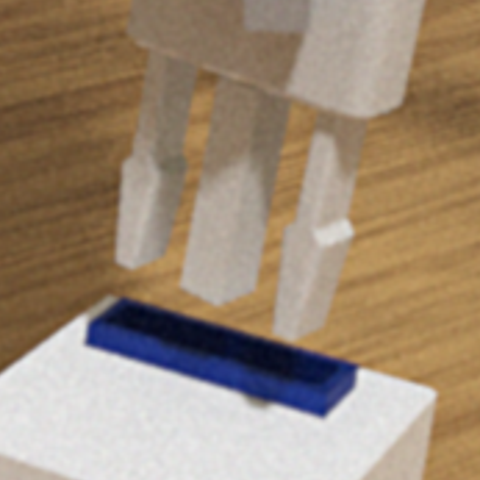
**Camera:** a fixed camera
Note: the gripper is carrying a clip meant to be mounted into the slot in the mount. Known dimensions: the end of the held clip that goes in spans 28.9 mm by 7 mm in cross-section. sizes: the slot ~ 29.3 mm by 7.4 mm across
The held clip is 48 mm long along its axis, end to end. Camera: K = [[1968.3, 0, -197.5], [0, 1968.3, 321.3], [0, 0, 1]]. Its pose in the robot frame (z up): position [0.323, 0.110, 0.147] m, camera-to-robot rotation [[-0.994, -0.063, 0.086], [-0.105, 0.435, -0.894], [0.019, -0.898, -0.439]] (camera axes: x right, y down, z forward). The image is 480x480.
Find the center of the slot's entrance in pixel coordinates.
x=220, y=343

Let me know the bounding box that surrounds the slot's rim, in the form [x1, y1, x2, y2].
[101, 302, 343, 388]

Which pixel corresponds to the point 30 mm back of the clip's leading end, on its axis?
x=261, y=54

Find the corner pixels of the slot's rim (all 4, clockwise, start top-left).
x=101, y=322, x=128, y=302, x=343, y=365, x=320, y=388

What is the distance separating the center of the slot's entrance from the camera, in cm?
25.2 cm

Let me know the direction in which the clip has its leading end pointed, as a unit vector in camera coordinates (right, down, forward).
[-0.08, 0.89, 0.45]

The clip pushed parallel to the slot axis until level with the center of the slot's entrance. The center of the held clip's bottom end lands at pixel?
x=207, y=368

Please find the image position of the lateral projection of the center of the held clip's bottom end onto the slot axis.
x=229, y=269

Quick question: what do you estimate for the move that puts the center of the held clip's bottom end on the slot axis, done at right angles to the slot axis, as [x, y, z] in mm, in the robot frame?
[-2.1, -7.1, 0.0]

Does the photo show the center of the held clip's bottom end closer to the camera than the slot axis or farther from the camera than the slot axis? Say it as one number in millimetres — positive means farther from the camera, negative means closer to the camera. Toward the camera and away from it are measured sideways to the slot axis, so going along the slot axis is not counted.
-7.3

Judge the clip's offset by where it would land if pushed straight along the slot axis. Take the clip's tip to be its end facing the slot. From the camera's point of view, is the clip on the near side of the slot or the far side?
The near side.

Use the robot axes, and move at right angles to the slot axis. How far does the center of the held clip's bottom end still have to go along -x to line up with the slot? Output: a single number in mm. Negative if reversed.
2.1

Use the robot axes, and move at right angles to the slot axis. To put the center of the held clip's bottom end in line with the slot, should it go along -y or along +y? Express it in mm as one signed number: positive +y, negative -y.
-7.1

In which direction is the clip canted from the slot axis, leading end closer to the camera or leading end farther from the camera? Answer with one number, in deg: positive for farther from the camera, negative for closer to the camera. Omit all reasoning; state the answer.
0

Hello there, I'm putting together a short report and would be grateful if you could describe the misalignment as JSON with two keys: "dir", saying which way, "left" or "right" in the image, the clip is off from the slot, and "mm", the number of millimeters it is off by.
{"dir": "left", "mm": 1.2}

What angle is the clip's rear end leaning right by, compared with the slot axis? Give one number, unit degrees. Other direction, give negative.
3

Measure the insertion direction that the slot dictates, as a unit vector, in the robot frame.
[0.00, 0.00, -1.00]

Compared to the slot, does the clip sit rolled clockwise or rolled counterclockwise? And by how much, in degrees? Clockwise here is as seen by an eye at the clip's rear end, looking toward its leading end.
Clockwise, 11°

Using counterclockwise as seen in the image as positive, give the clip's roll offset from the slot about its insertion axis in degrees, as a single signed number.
-11
